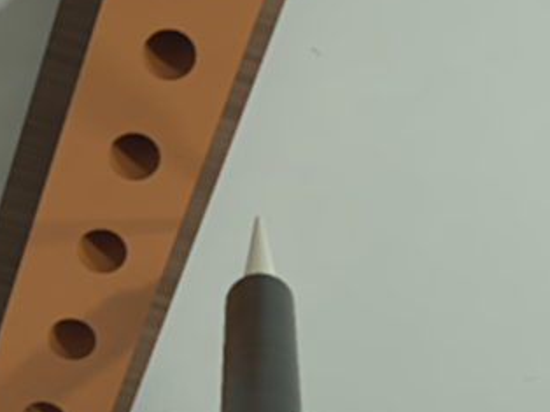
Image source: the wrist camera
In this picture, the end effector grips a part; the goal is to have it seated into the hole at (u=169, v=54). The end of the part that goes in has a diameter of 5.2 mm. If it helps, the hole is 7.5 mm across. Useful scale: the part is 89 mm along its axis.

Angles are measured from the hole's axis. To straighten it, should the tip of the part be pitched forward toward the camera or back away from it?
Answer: The tip should be pitched forward toward the camera.
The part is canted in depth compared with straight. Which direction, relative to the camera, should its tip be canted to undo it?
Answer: Toward the camera
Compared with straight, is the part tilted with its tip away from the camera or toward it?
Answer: It's tilted with its tip away from the camera.
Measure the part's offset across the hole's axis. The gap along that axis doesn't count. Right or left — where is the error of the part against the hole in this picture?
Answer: Right
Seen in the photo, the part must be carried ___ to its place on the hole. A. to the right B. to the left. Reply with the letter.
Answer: B
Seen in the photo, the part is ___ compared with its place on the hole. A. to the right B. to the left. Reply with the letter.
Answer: A
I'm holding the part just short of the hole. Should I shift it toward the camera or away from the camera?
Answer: I should shift it toward the camera.
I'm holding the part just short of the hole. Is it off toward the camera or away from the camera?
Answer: It's off away from the camera.
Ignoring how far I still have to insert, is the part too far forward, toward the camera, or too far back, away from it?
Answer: It's too far back.
